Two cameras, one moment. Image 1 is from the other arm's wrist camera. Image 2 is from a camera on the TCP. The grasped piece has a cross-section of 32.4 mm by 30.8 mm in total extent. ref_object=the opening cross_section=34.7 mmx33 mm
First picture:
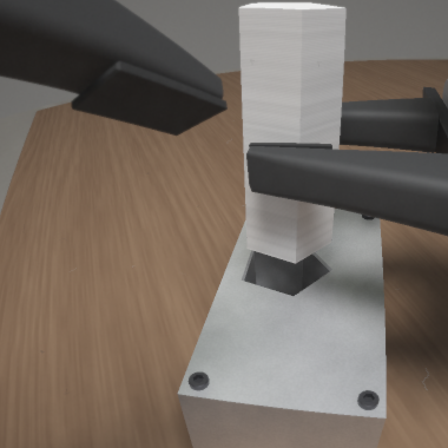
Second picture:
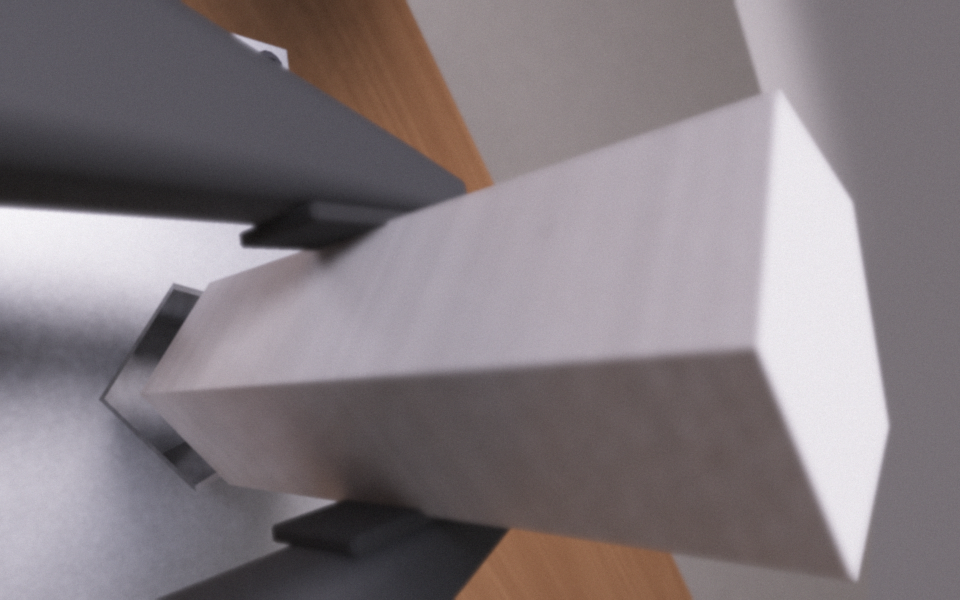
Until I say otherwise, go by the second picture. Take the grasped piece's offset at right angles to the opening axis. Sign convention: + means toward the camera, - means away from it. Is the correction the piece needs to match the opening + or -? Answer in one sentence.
The correction is -.
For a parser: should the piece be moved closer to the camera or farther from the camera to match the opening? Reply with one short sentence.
It should be moved farther from the camera.
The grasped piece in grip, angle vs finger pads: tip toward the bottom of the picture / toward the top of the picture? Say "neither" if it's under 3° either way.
neither
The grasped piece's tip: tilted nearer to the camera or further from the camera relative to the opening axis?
further
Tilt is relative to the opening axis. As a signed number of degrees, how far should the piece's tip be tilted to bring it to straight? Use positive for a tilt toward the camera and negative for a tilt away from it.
+2°
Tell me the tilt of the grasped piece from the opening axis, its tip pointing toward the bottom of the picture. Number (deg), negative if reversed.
-1
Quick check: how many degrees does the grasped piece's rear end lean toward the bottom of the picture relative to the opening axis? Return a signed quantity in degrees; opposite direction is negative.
1
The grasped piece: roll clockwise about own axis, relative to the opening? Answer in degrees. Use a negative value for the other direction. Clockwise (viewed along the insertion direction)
1
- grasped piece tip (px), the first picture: (287, 237)
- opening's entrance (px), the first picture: (284, 266)
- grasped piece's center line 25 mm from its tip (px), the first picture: (288, 179)
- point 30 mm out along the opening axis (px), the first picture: (283, 200)
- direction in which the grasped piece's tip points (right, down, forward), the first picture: [0.03, 0.77, 0.64]
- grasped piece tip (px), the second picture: (250, 378)
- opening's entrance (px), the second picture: (217, 381)
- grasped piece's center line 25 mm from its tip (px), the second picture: (337, 370)
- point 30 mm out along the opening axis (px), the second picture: (313, 370)
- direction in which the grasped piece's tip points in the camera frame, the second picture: [-0.74, 0.13, 0.66]
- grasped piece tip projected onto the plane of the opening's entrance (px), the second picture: (211, 382)
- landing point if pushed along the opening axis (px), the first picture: (287, 266)
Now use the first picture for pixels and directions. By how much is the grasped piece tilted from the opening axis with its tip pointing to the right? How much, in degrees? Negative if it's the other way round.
-2
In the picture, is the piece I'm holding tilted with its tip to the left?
Yes
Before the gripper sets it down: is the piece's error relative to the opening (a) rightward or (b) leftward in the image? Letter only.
a
